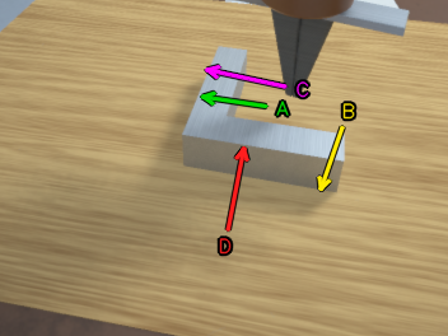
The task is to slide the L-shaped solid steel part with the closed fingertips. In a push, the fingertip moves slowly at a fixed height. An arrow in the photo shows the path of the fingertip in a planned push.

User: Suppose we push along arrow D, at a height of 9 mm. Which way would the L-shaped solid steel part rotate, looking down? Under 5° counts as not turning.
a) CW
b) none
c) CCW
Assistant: b
